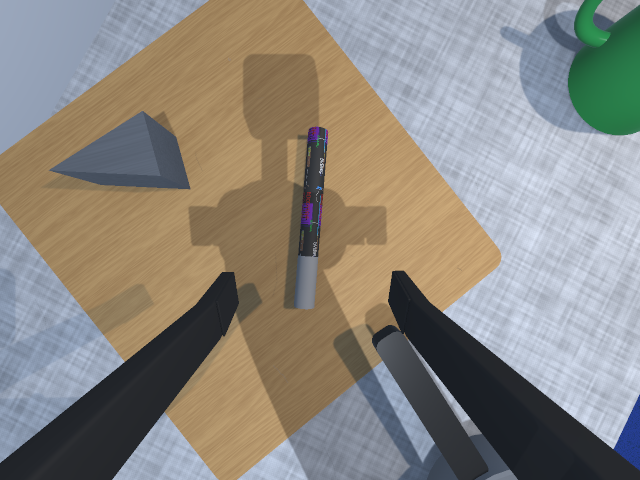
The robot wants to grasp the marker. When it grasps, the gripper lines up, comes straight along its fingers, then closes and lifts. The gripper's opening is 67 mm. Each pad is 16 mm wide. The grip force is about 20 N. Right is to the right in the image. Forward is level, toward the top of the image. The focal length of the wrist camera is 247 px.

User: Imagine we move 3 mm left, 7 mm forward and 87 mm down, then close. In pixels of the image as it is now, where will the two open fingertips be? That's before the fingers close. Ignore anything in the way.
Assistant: [267, 259] and [352, 259]

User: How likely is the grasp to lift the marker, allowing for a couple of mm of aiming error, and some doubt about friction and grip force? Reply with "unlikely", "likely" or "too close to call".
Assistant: likely

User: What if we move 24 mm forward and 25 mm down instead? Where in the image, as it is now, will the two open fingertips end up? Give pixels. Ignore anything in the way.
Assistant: [251, 234] and [375, 234]

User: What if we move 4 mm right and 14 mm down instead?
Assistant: [254, 282] and [389, 281]
